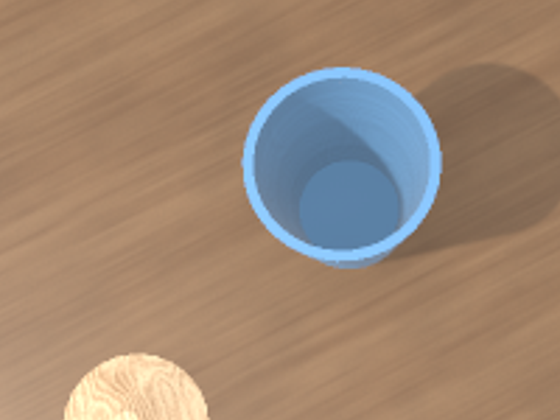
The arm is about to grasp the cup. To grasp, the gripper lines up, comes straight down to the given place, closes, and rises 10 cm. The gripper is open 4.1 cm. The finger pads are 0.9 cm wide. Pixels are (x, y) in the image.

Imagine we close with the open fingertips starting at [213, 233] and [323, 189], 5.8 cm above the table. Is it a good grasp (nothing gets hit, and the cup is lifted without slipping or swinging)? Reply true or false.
true
